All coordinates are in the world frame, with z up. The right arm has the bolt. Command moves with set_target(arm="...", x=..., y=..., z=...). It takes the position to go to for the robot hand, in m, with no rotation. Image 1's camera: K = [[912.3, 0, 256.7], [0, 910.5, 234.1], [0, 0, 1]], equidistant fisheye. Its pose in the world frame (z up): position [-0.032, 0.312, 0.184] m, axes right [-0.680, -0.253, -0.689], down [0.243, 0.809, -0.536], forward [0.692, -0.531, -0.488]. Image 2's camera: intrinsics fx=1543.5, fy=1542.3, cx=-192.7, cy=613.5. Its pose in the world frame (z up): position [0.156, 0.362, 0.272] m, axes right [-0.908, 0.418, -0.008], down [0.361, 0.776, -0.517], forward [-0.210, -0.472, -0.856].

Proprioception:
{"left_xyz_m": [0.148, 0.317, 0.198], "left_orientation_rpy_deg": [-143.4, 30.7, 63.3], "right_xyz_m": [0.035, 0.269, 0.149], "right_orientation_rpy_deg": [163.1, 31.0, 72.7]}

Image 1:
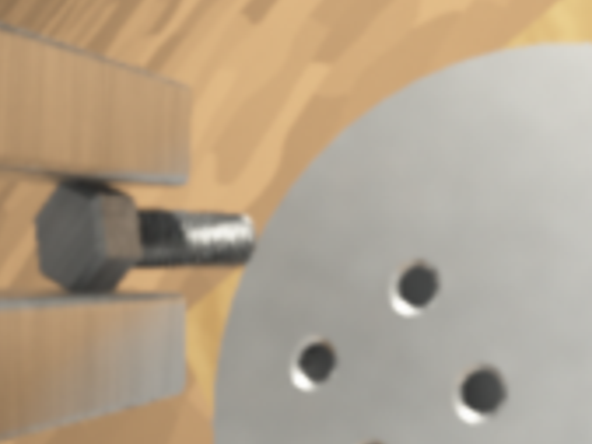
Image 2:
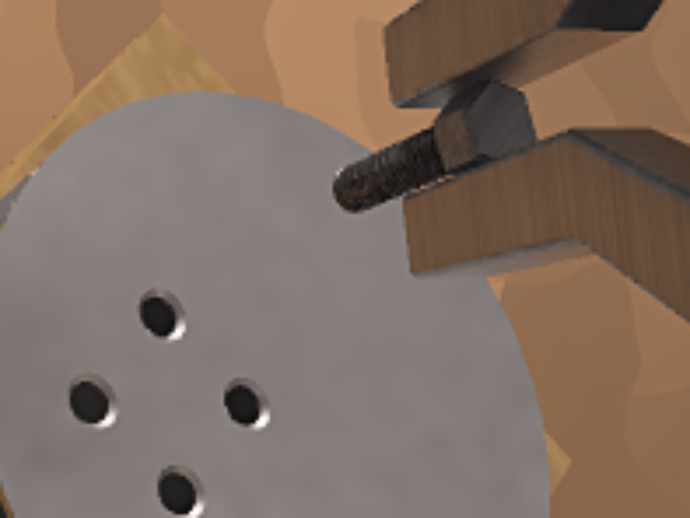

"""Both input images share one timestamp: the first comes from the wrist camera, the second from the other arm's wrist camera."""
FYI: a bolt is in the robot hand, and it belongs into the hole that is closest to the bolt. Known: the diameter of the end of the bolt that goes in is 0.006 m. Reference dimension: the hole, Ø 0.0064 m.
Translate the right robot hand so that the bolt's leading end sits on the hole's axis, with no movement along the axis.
set_target(arm="right", x=0.033, y=0.268, z=0.149)
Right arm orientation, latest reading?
[163.1, 31.0, 72.7]
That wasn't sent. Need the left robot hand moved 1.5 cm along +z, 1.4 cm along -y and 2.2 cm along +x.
set_target(arm="left", x=0.170, y=0.303, z=0.213)
